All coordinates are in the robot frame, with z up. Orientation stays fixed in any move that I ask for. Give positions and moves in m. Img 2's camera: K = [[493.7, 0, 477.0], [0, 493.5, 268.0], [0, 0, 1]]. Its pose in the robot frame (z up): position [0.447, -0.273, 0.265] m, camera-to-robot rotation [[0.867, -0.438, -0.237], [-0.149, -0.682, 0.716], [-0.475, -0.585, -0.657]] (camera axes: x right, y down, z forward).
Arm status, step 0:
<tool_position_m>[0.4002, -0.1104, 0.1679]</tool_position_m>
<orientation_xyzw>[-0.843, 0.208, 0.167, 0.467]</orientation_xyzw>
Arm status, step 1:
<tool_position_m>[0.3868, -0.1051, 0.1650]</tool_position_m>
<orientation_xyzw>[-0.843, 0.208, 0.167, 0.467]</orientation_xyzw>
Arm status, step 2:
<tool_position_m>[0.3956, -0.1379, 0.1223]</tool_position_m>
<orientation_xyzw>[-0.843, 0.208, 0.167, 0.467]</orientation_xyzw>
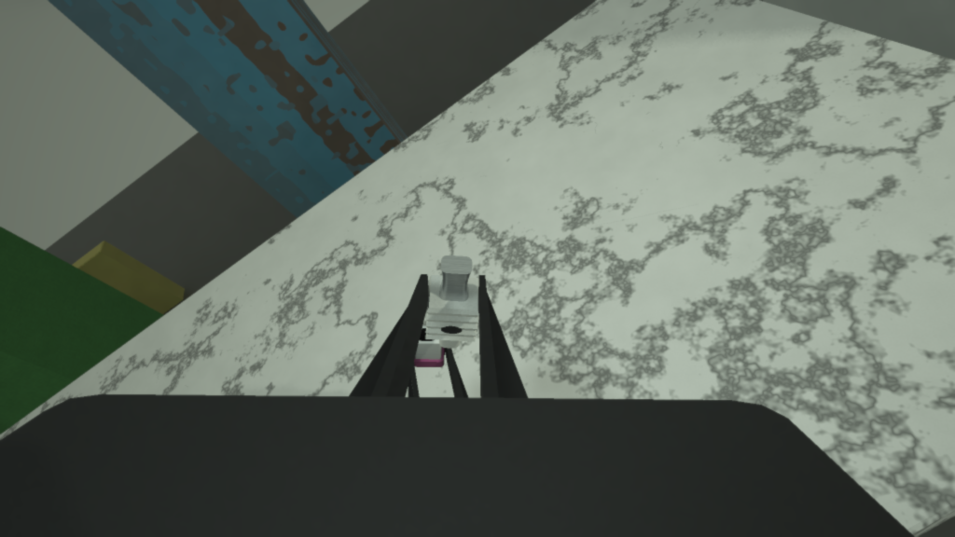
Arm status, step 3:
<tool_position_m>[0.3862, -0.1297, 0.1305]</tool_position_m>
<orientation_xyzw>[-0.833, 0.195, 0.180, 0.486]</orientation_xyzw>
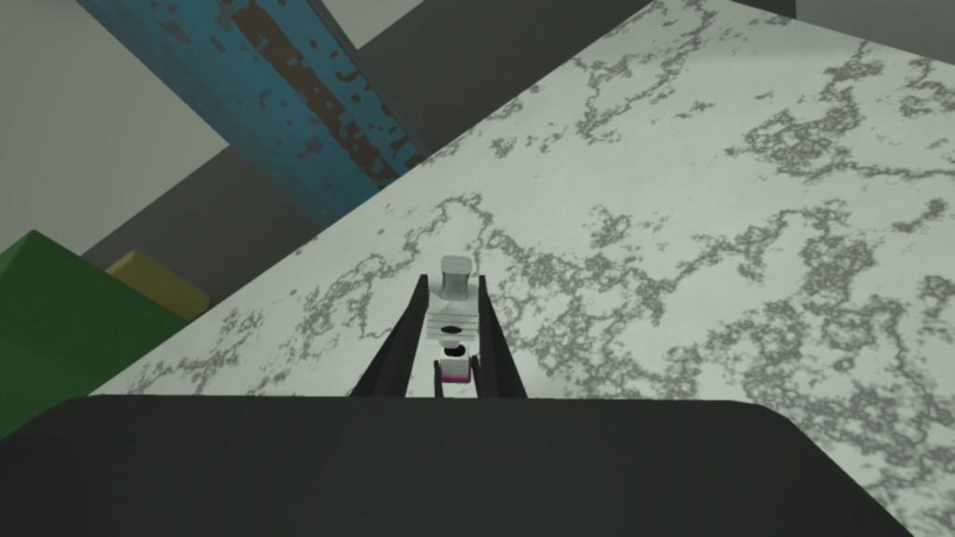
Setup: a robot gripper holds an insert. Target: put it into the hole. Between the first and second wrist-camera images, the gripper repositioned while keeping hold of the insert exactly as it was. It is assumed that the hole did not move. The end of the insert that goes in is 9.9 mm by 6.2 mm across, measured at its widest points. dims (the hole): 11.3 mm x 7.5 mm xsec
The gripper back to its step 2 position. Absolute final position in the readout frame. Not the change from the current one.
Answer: [0.3956, -0.1379, 0.1223]

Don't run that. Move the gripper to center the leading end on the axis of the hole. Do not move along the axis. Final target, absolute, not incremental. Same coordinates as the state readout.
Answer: [0.3890, -0.1243, 0.1298]

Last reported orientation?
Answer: [-0.833, 0.195, 0.180, 0.486]
